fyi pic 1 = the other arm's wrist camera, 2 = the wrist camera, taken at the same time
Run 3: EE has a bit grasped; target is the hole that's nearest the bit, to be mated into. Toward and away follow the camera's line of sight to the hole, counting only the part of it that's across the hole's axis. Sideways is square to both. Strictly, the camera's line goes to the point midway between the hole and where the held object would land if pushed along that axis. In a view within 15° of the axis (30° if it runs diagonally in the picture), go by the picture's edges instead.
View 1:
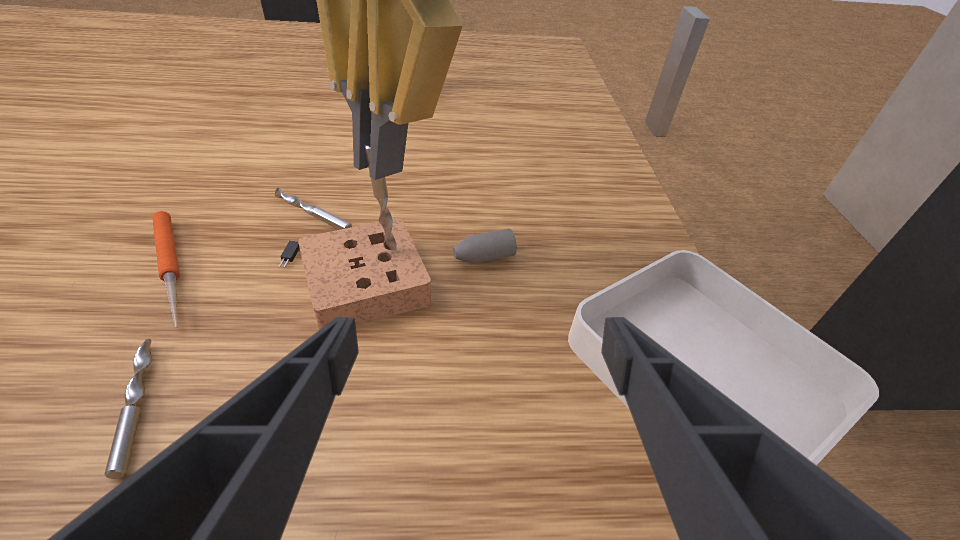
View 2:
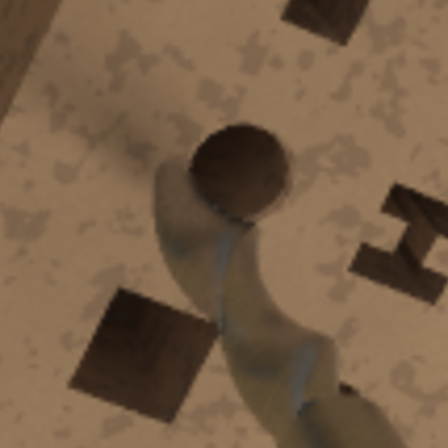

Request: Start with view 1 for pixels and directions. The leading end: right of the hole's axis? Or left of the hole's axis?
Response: Right
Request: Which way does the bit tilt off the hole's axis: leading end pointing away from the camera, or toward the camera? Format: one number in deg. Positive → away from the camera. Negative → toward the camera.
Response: 1
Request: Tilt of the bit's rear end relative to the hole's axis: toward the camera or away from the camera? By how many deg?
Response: Toward, 1°
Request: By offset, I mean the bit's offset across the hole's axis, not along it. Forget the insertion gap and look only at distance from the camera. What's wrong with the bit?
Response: Too far from the camera.
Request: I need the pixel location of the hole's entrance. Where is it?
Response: (384, 256)
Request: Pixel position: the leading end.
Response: (390, 248)
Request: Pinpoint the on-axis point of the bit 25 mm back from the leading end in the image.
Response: (385, 220)
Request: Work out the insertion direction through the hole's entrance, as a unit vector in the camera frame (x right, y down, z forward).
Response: [-0.06, 0.71, 0.70]
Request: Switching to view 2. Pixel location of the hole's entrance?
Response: (239, 173)
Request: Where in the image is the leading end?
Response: (183, 199)
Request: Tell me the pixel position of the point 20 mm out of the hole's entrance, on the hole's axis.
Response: (288, 262)
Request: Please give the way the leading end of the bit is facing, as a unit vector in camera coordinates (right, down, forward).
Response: [-0.22, -0.32, 0.92]
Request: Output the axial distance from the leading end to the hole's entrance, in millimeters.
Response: 3.6 mm
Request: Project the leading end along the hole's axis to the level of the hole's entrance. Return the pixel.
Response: (176, 184)
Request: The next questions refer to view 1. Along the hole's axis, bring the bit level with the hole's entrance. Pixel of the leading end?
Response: (390, 251)
